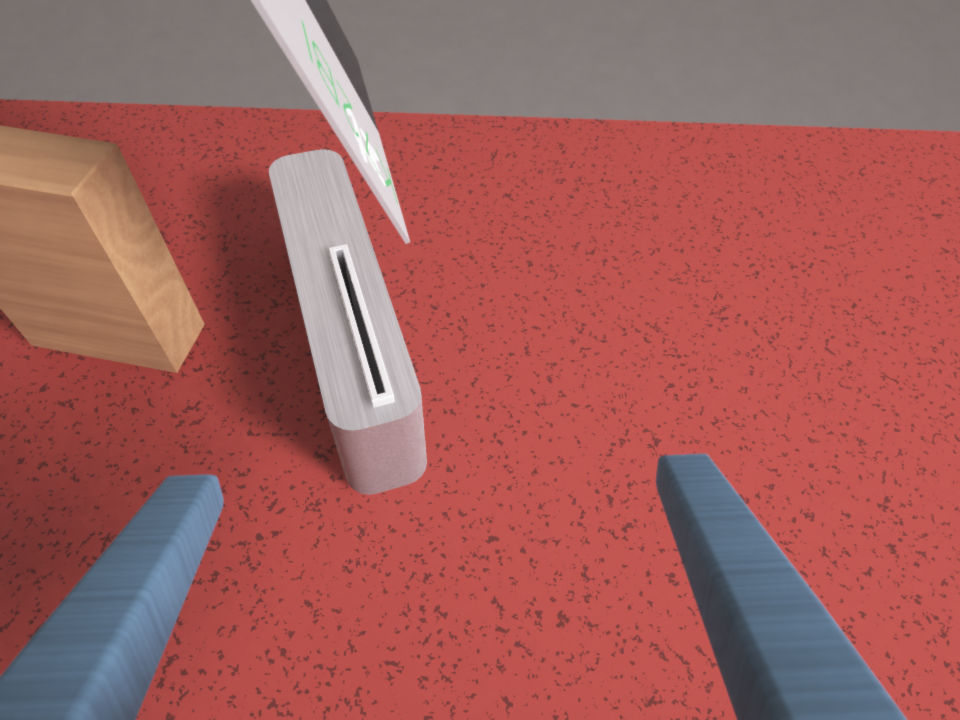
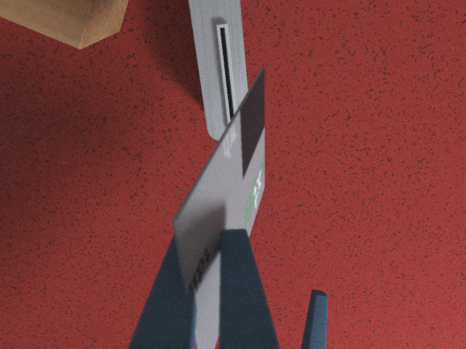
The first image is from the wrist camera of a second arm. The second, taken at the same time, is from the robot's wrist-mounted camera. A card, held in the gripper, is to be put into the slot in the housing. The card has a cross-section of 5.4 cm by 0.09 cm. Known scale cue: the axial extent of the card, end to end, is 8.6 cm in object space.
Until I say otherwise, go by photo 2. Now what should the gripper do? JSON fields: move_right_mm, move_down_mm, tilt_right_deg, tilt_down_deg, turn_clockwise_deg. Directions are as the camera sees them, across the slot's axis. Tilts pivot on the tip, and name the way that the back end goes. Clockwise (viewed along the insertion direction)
{"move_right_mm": -11.3, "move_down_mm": -6.9, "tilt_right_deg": 18, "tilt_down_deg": -8, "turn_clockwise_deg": -4}
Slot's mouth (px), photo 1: (358, 315)
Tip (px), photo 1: (379, 144)
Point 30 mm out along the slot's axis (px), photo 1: (343, 239)
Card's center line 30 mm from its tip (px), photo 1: (313, 25)
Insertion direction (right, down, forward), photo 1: [-0.02, 0.59, 0.81]
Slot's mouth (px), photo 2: (228, 81)
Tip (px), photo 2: (263, 132)
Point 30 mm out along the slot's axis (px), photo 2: (231, 95)
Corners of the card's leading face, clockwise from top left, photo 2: (262, 70), (264, 70), (264, 184), (262, 183)
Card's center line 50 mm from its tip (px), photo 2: (232, 210)
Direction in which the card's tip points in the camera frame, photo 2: [0.25, -0.55, 0.80]
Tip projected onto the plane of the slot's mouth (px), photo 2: (248, 93)
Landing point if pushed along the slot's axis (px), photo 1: (400, 328)
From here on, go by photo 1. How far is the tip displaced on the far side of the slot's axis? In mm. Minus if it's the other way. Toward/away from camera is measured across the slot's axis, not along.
-7
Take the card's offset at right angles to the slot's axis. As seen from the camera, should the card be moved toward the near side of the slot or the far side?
far
